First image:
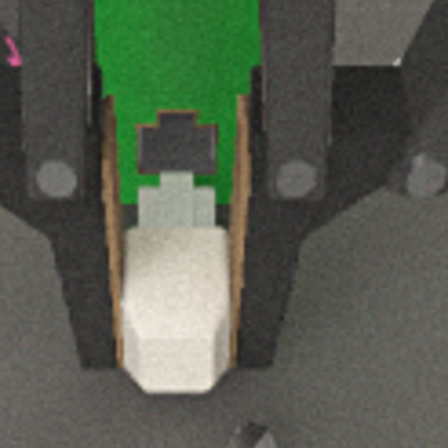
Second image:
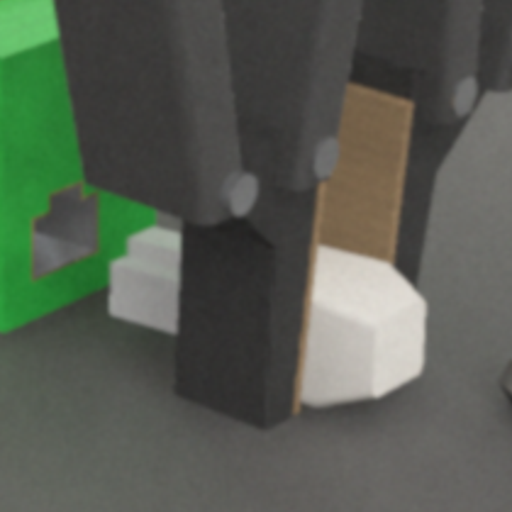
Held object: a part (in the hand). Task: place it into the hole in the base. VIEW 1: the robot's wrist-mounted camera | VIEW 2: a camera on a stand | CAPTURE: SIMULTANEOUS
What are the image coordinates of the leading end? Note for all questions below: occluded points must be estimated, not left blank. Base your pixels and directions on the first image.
(176, 206)
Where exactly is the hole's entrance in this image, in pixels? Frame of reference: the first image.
(177, 149)
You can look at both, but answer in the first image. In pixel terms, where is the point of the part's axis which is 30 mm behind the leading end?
(176, 336)
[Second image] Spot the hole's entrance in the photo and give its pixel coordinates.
(65, 235)
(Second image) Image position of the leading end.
(138, 274)
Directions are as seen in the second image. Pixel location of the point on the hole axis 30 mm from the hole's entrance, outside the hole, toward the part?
(271, 292)
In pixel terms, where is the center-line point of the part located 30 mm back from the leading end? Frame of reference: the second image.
(353, 335)
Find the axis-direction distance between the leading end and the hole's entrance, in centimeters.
1.12 cm
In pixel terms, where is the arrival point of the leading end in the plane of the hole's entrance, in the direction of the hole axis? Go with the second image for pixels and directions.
(64, 254)
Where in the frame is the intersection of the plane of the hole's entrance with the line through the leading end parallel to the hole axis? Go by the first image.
(176, 164)
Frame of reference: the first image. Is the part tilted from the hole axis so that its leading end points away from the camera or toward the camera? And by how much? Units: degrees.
0°
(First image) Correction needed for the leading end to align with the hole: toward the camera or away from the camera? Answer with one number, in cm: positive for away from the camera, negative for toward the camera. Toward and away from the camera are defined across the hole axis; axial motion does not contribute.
-0.24
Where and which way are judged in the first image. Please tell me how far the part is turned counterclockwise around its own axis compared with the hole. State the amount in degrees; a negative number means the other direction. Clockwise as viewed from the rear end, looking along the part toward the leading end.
0
